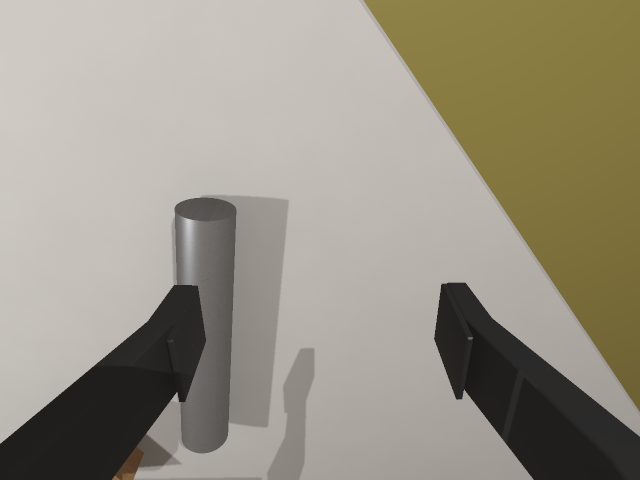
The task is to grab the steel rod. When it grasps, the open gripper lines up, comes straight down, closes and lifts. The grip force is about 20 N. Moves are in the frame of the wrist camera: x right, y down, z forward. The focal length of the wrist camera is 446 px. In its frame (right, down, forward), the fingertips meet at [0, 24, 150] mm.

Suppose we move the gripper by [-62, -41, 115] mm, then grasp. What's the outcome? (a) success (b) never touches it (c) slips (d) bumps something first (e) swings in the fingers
e
